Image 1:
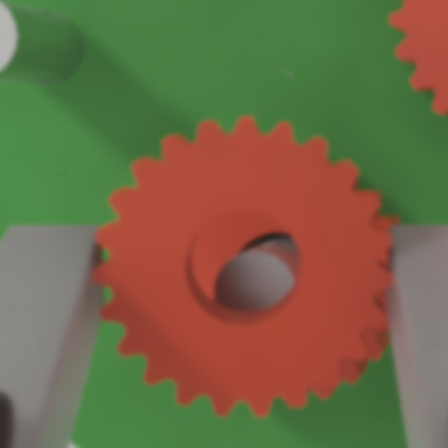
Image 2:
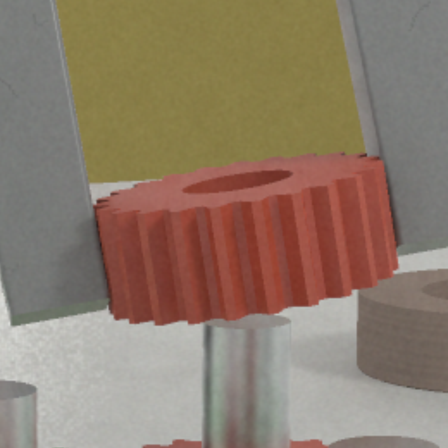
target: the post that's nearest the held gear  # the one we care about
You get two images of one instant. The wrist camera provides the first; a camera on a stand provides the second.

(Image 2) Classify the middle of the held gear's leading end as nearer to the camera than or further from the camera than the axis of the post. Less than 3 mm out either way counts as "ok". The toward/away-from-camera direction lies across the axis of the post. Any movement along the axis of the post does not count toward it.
Nearer
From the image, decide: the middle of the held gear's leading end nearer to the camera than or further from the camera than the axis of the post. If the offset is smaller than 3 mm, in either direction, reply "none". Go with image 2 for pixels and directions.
Nearer
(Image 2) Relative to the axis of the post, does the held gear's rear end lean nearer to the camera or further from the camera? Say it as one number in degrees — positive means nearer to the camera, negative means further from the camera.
1
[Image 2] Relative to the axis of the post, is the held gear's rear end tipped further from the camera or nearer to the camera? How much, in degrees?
Nearer, 1°
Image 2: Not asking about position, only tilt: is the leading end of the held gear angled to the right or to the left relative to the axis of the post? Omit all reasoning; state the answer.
Right
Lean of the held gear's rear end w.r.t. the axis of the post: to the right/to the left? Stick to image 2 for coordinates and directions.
Left
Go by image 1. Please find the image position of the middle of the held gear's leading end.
(245, 257)
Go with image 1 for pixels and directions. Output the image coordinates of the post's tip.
(254, 293)
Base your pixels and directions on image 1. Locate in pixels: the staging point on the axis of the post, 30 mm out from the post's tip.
(193, 329)
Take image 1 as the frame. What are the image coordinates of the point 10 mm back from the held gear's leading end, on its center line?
(243, 267)
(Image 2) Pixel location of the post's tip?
(246, 320)
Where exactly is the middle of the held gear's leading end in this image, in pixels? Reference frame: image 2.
(254, 289)
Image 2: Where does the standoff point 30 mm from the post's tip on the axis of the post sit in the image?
(248, 22)
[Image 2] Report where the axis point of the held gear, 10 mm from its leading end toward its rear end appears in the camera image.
(238, 190)
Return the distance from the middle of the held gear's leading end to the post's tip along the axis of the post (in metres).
0.004 m
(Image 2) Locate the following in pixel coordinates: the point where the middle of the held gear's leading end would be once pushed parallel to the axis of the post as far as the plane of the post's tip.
(254, 328)
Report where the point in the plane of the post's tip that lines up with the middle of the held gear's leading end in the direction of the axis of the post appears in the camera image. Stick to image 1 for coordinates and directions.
(252, 255)
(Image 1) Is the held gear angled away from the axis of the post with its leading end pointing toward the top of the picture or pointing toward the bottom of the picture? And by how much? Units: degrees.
0°
